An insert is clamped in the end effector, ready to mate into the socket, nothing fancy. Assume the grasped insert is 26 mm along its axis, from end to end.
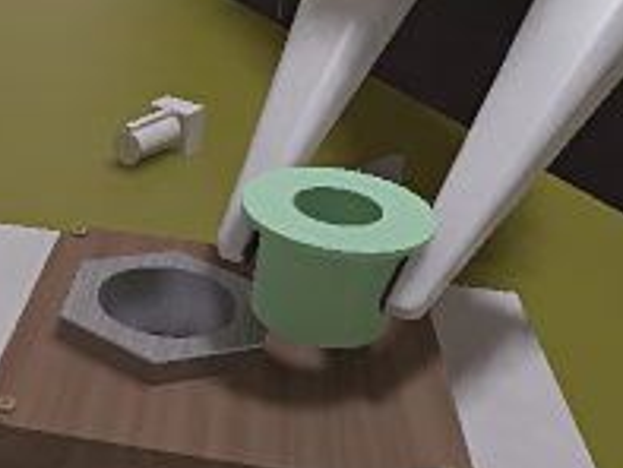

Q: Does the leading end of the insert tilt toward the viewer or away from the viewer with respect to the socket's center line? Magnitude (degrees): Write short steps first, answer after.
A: If it were straight, the insert would be seen about 61° from end-on
It's seen about 59° from end-on
Its back end leans 61 - 59 = 2° toward the viewer, so its leading end points away from the viewer
Answer: Away, 2 degrees
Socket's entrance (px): x=167, y=299
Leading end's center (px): x=318, y=310
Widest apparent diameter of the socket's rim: 141 px
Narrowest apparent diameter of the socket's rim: 69 px
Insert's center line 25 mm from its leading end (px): x=336, y=211
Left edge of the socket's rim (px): x=98, y=288
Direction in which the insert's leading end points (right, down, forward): [-0.05, 0.89, 0.46]
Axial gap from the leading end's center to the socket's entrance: 2.0 mm
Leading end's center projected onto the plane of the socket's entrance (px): x=316, y=317
